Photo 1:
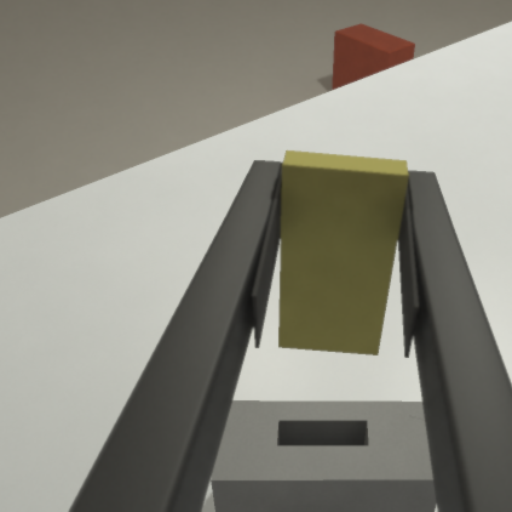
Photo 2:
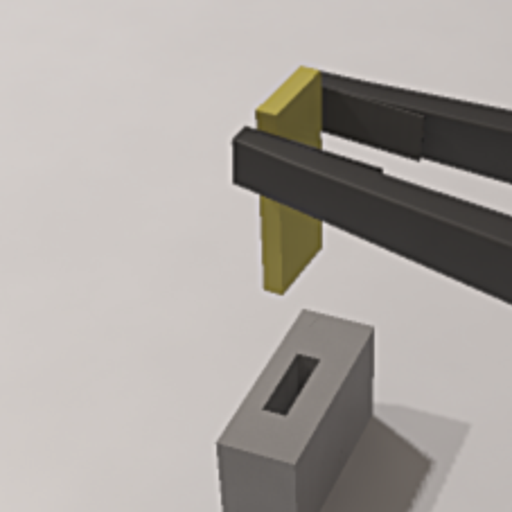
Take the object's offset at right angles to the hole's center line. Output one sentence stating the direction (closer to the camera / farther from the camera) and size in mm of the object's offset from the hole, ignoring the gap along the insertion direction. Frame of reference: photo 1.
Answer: The object is 1.6 mm closer to the camera.
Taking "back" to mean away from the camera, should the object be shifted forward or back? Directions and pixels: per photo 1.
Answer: back
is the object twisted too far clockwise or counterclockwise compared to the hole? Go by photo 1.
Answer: clockwise
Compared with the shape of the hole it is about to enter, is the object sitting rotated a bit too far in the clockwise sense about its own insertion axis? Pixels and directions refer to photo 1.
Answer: Yes
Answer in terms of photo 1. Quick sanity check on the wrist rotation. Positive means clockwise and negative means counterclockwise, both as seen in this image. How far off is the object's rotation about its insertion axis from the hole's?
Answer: 4°
